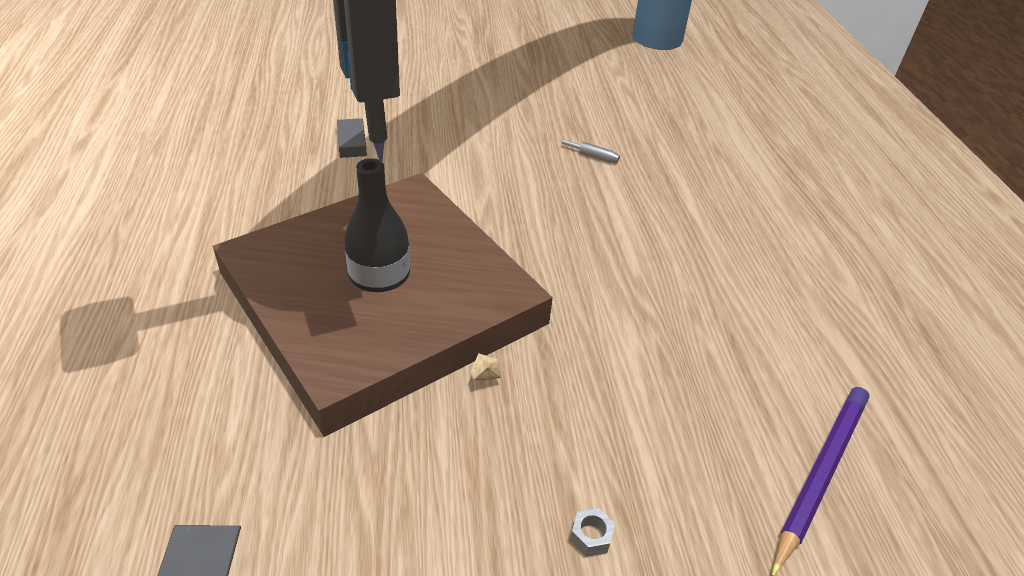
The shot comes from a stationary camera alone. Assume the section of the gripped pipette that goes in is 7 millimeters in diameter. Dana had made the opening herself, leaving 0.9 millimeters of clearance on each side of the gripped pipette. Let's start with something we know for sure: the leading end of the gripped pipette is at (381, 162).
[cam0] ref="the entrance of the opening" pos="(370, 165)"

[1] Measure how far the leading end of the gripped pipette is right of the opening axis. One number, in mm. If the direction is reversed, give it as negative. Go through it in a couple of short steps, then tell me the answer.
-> Tip at (381, 162), opening at (370, 165)
Gap along the axis ≈ 1.1 mm
Pushed straight in, it lands at (381, 163)
Its miss has a component of 11.3 px right
Scale that way ≈ 1.8 px/mm
Offset = 11.3 / 1.8 = 6.3 mm
Final answer: 6.3
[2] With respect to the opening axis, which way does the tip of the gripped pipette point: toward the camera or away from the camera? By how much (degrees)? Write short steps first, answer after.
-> Tip at (381, 162)
30 mm back along its center line: (375, 118)
If it were straight, that would be at (377, 115)
The difference has a component of 3.3 px toward the camera
At about 0.98 px/mm, that's 3.3 / 0.98 = 3.4 mm
Its top leans asin(3.4 / 30) = 7° that way, so its tip points away from the camera
Final answer: 7 degrees away
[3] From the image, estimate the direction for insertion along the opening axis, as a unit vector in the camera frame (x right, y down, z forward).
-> [-0.05, 0.73, 0.68]
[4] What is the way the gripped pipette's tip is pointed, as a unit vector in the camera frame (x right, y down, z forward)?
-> [-0.04, 0.65, 0.76]
